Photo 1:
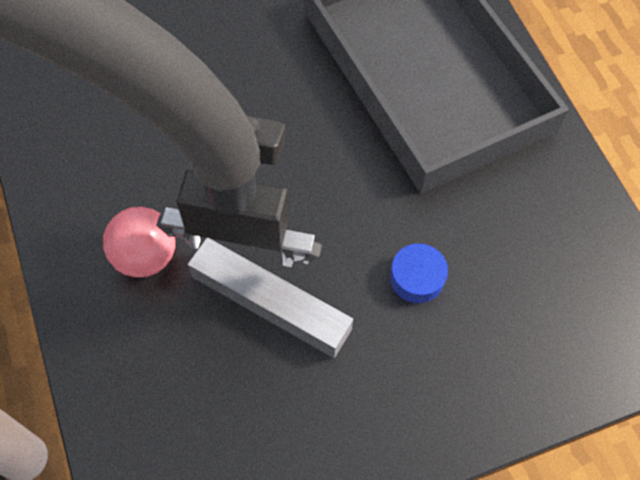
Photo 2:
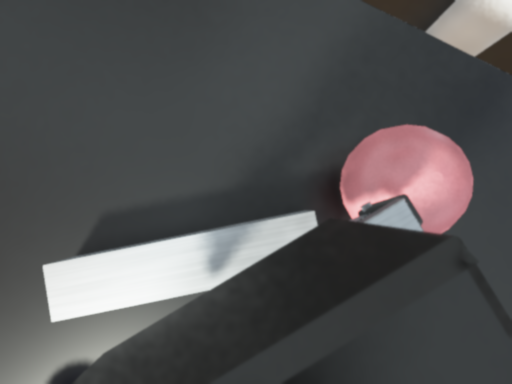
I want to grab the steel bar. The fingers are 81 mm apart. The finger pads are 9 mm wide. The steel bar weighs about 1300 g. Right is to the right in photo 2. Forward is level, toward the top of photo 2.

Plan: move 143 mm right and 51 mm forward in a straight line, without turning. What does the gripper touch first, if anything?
The ball
